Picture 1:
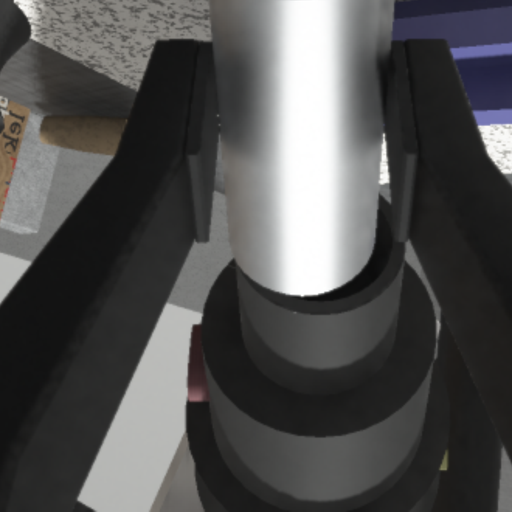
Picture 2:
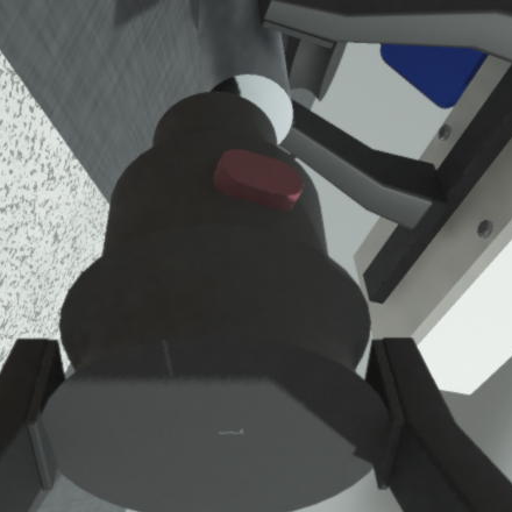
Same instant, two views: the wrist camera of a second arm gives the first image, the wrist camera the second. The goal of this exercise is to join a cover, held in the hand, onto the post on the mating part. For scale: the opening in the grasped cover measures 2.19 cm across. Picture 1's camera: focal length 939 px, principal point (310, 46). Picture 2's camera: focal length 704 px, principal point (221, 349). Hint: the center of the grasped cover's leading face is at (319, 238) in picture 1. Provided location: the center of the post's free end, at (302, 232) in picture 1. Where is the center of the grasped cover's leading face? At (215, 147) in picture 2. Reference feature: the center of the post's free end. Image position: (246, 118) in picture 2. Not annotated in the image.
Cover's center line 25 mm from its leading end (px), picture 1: (318, 326)
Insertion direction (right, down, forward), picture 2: [-0.02, -0.78, 0.62]
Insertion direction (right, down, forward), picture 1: [0.01, -0.75, -0.66]
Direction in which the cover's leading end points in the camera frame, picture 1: [0.00, -0.74, -0.68]
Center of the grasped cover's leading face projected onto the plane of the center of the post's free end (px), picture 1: (320, 196)
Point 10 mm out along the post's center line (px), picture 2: (248, 145)

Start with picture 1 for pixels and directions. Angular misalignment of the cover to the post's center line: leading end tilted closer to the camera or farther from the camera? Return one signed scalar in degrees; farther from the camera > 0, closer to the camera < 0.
-1
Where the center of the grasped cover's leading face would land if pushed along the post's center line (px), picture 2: (214, 120)
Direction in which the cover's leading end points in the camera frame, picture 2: [-0.01, -0.78, 0.63]
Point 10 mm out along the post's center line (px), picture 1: (302, 274)
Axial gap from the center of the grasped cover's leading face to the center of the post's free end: 10 mm
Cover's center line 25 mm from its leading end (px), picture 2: (215, 228)

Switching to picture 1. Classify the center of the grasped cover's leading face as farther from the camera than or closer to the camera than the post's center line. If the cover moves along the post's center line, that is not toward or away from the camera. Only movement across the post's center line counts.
Farther

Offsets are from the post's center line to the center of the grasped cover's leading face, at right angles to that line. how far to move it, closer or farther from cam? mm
closer, 6 mm
